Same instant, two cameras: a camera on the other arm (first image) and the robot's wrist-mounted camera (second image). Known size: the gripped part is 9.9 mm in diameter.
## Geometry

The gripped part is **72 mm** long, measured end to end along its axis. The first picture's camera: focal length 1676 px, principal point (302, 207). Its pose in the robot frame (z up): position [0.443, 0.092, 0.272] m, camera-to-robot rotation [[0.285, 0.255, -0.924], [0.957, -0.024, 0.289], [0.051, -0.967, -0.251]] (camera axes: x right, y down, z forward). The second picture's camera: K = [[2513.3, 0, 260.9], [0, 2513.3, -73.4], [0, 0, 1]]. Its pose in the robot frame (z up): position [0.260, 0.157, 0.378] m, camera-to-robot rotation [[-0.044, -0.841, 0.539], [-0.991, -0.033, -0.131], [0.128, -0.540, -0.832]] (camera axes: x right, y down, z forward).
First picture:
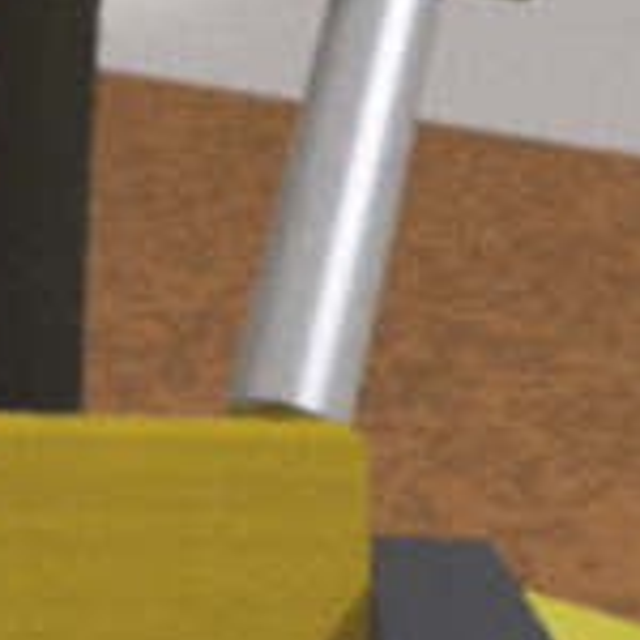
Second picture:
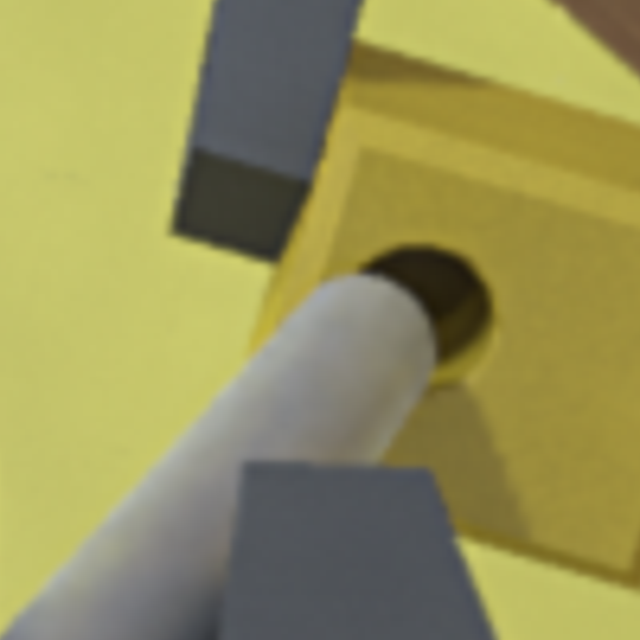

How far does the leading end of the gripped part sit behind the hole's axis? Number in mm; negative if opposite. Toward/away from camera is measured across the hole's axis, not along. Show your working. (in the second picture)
The second picture: tip at (363, 345), hole at (419, 321)
The first picture: tip at (283, 433), hole at (236, 463)
Let g be the gap along the axis, d the offset away from the second picture's camera, and s the offset to the right in the second picture
s ≈ -3.9 mm
In the second picture it looks 1.2 mm out along the axis: 0.26 g + 0.96 d + 0.04 s = 1.2
In the first picture it looks 2.4 mm out along the axis: 0.96 g - 0.27 d + 0.09 s = 2.4
Solving: g = 3.0 mm, d = 0.6 mm
=> +0.6
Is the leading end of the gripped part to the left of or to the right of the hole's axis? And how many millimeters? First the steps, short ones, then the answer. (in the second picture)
Tip at (363, 345), hole at (419, 321)
Gap along the axis ≈ 3.0 mm
Pushed straight in, it lands at (363, 333)
Its miss has a component of 56.7 px to the left
Scale that way ≈ 14.56 px/mm
Offset = 56.7 / 14.56 = 3.9 mm
=> Left, 3.9 mm
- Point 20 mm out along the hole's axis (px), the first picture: (244, 223)
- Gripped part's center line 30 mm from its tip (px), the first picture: (358, 111)
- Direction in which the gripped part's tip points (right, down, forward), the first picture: [-0.21, 0.86, -0.47]
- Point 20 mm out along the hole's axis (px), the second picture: (429, 407)
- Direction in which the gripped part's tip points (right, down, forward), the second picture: [0.24, -0.10, 0.97]
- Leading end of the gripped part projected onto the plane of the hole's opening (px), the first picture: (282, 471)
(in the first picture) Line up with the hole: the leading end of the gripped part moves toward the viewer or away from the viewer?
Toward
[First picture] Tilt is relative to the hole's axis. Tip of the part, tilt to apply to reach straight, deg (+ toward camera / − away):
-3°
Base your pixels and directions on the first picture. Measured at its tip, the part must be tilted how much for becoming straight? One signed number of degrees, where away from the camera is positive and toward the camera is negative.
+3°
